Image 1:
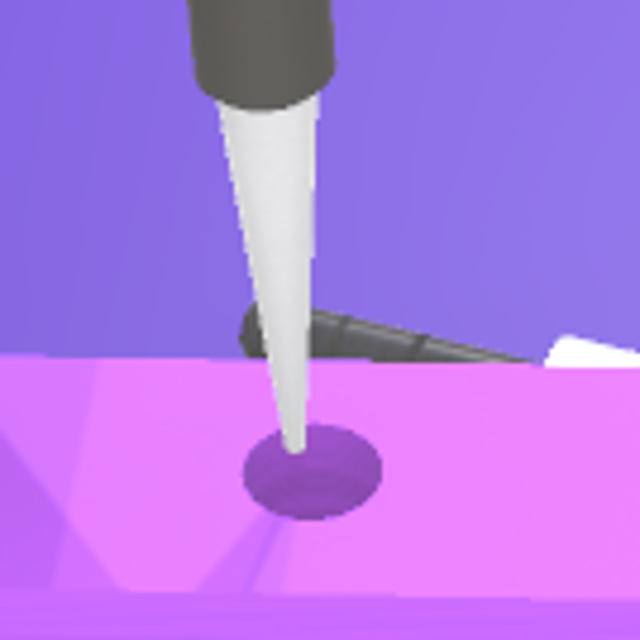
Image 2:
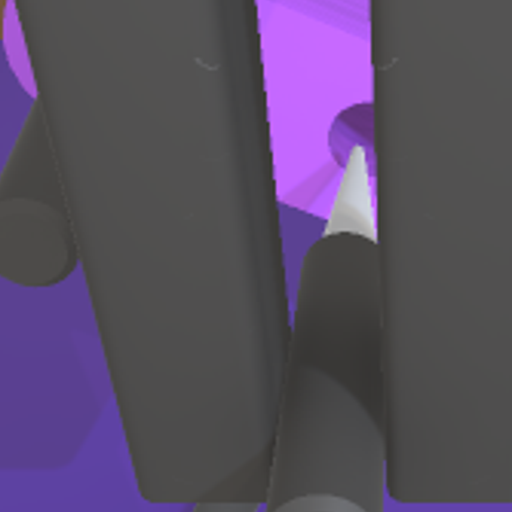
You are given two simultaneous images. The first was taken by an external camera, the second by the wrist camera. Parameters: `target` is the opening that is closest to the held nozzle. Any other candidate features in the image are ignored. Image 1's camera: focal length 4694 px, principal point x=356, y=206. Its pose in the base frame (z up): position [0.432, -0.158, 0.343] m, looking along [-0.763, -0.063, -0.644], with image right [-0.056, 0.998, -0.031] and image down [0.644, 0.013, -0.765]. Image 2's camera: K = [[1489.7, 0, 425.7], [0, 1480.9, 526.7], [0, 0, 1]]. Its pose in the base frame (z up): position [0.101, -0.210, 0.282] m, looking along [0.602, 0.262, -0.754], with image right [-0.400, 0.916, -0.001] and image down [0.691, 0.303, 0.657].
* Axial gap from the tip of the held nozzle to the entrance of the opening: 2.9 mm
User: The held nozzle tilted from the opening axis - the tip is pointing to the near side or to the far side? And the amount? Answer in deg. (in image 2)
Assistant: Far side, 4°
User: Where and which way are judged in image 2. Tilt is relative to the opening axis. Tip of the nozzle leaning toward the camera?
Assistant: No
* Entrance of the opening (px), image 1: x=312, y=471
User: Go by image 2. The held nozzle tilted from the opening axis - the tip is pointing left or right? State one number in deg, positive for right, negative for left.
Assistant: 0
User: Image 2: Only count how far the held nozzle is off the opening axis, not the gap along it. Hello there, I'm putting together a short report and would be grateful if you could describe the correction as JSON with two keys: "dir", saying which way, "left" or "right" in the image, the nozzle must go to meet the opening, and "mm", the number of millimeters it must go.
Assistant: {"dir": "right", "mm": 1.2}
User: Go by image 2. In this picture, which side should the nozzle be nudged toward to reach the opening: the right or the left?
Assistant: It should be nudged toward the right.
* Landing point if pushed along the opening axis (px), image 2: x=358, y=140
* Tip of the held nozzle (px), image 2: x=358, y=150
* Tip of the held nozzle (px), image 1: x=295, y=446
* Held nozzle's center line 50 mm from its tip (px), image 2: x=339, y=351
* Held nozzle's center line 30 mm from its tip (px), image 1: x=268, y=107
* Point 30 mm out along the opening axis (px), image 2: x=360, y=263
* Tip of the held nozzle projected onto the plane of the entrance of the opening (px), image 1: x=296, y=475
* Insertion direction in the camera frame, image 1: [0.03, 0.76, 0.64]
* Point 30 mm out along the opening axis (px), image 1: x=296, y=153
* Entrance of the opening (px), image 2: x=368, y=140
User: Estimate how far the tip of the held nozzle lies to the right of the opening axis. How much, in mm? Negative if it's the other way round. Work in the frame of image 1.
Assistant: -1.2
